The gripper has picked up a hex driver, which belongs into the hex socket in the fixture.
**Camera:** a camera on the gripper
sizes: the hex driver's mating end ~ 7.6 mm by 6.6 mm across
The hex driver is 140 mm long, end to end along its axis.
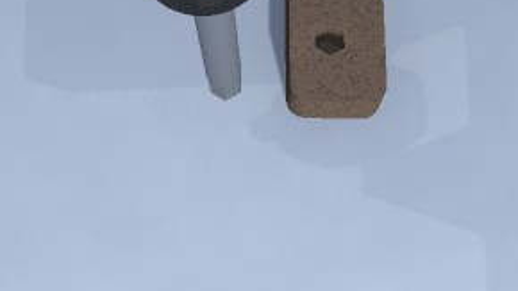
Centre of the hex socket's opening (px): (329, 40)
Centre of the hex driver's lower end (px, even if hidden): (225, 84)
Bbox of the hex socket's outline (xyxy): [315, 25, 344, 54]
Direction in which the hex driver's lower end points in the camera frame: [0.07, 0.25, 0.97]
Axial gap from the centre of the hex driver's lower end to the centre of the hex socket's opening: 29 mm
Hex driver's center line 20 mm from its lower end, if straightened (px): (230, 47)
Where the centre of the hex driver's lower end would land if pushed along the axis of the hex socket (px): (220, 130)
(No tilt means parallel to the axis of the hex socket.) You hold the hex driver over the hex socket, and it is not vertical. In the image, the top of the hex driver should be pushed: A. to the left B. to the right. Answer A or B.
B
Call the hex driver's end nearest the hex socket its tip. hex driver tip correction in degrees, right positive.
-4
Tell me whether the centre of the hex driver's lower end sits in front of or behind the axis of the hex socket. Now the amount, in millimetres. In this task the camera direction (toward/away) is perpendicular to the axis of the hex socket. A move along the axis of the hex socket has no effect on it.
In front, 30 mm
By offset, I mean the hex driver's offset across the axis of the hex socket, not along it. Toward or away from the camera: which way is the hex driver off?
Toward the camera
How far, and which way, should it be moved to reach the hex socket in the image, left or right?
21 mm right
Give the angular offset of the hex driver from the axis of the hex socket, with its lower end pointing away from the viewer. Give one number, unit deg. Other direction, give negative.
6
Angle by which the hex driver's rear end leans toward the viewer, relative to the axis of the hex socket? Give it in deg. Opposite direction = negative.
6
